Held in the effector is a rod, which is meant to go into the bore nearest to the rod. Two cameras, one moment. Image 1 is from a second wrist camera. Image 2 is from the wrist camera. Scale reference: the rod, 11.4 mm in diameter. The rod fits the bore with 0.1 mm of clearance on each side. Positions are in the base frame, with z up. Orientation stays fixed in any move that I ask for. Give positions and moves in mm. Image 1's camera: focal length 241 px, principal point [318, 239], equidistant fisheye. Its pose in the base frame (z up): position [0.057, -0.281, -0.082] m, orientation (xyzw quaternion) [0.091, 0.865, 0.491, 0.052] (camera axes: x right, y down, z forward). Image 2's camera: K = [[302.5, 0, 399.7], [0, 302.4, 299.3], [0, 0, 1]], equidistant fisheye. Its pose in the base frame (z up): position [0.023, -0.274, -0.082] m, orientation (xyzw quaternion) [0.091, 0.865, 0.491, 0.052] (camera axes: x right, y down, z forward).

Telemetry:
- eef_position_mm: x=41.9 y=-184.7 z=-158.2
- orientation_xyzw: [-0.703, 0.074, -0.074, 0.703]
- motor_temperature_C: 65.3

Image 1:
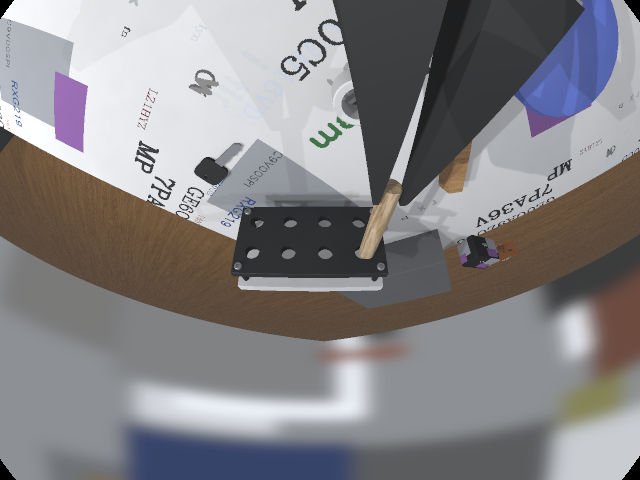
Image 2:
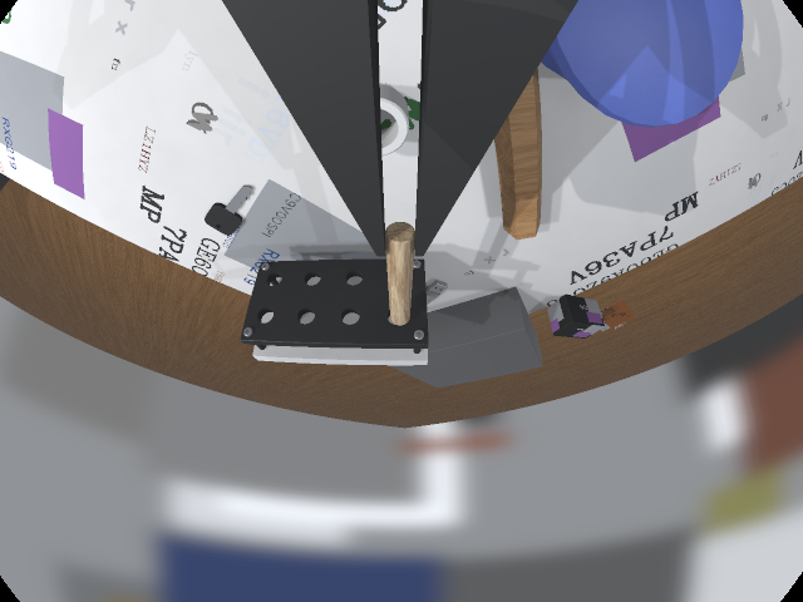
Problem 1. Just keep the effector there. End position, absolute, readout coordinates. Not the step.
x=41.9 y=-184.7 z=-158.2
